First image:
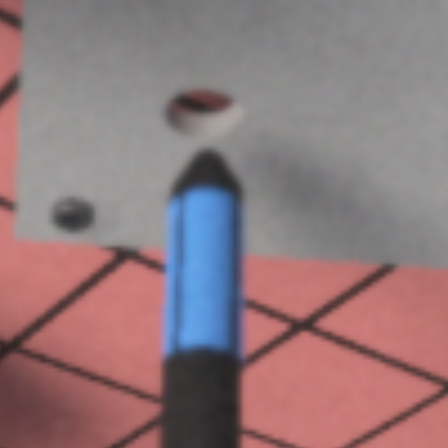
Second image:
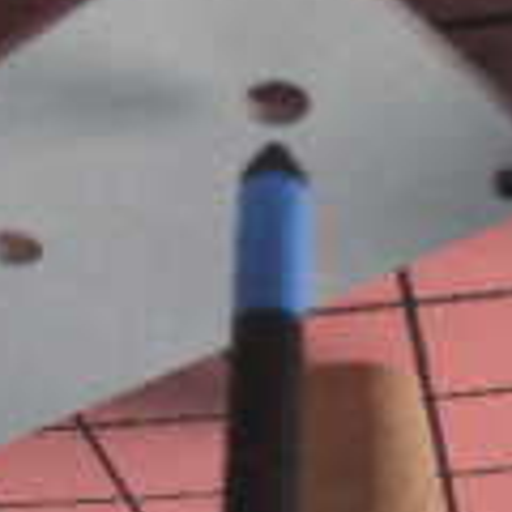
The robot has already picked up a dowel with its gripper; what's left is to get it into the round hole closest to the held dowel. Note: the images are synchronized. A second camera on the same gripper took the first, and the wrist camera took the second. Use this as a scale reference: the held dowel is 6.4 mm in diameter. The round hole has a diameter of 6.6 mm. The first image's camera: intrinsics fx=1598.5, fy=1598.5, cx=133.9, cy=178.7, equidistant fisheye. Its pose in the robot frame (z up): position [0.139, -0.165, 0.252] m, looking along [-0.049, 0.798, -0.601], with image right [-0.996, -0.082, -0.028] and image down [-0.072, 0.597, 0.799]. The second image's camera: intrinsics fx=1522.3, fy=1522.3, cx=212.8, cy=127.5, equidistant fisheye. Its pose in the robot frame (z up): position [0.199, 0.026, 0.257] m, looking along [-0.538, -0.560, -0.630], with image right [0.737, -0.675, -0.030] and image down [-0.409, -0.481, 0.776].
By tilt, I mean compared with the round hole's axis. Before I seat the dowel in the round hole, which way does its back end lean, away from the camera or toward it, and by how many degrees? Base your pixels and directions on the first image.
Away from the camera, by 3 degrees.

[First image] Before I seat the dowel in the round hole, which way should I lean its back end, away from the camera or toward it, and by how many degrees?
Toward the camera, by 3 degrees.
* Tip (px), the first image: [208, 156]
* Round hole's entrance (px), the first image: [201, 114]
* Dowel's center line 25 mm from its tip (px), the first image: [201, 422]
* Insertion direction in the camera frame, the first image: [0.03, -0.80, 0.60]
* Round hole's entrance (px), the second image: [275, 104]
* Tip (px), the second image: [274, 149]
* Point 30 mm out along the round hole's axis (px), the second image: [273, 381]
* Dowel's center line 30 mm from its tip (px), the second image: [264, 429]
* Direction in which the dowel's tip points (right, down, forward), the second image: [0.05, -0.75, 0.66]
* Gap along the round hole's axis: 5 mm
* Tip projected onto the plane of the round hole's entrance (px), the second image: [274, 108]
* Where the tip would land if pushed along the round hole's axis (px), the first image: [208, 111]
